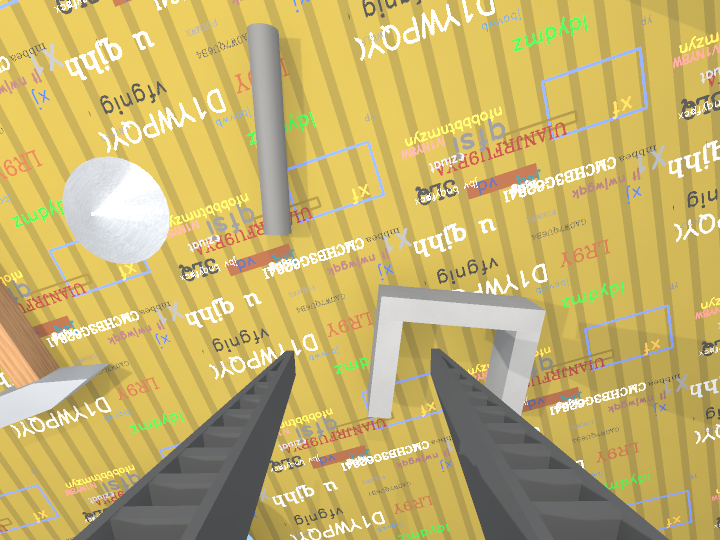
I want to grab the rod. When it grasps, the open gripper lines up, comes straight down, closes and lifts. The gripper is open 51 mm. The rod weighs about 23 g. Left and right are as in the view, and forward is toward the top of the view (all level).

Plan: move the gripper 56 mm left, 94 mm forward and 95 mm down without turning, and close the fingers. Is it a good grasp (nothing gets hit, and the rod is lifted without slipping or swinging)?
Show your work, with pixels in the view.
Open fingertips: (225, 138) and (310, 137)
Their height above the table: 9 mm
Way in: clear.
The fingers overlap it by 8 mm from their tips.
Width at the pads: 16 mm
Once gripped, the pads press on it about 5° from head-on.
Weight: about 23 g
Center of mass: (270, 139), 1 mm horizontally from the middle of where it's gripped
The pads can hold that.
Answer: Yes.

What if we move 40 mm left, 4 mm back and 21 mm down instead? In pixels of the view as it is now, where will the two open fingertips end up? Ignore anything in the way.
(214, 346) and (329, 344)

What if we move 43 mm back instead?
(299, 458) and (425, 456)

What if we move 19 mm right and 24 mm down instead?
(347, 335) and (460, 333)

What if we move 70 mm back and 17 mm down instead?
(308, 477) and (415, 475)
